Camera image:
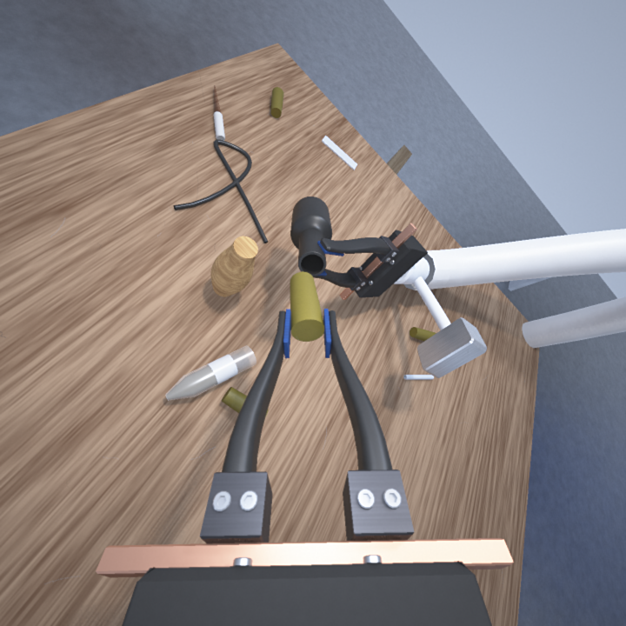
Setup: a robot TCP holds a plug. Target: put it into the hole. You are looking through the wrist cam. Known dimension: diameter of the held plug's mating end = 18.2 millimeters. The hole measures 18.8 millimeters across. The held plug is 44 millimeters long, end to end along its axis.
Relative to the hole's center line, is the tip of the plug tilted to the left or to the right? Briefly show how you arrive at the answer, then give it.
Tip at (302, 281)
30 mm back along its center line: (305, 313)
If it were straight, that would be at (301, 310)
The difference has a component of 4.5 px to the right
At about 1.67 px/mm, that's 4.5 / 1.67 = 2.7 mm
Its rear end leans asin(2.7 / 30) = 5° that way, so its tip points to the left
So: Left
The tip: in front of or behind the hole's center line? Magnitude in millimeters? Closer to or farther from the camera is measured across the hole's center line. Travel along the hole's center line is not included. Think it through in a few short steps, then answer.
Tip at (302, 281), hole at (312, 264)
Gap along the axis ≈ 41.0 mm
Pushed straight in, it lands at (302, 252)
Its miss has a component of 12.4 px toward the viewer
Scale that way ≈ 1.1 px/mm
Offset = 12.4 / 1.1 = 11.3 mm
So: 11.3 mm in front
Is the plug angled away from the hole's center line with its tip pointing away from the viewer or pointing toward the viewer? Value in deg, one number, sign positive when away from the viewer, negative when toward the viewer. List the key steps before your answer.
If it were straight, the plug would be seen about 34° from end-on
It's seen about 39° from end-on
Its rear end leans 39 - 34 = 5° away from the viewer, so its tip points toward the viewer
So: -5
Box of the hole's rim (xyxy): [300, 254, 323, 274]
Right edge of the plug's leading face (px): (313, 280)
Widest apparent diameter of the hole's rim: 23 px
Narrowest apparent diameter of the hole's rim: 20 px
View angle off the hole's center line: 31°
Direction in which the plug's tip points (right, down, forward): [-0.11, -0.71, 0.70]
